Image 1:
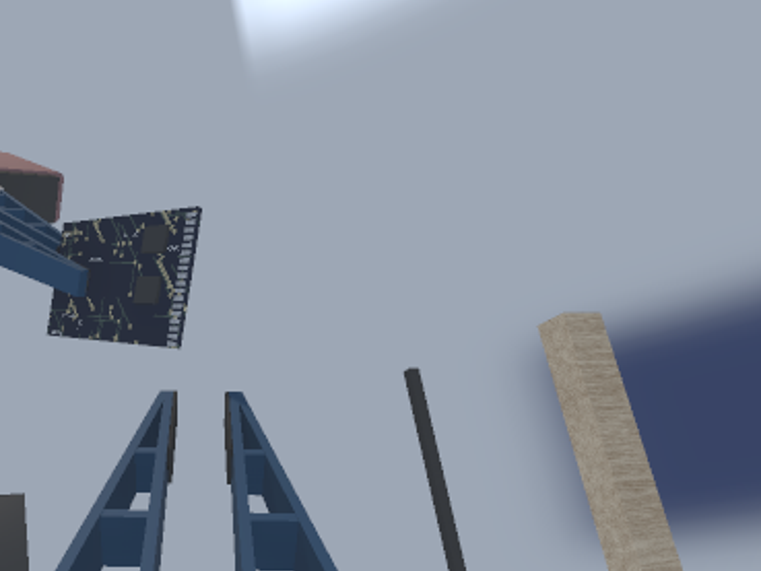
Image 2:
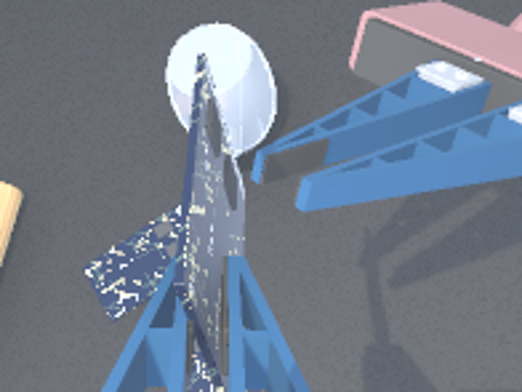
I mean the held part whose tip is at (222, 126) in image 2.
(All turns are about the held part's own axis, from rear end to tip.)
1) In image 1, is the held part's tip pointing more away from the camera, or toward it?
toward
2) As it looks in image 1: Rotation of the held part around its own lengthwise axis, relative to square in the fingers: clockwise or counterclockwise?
clockwise
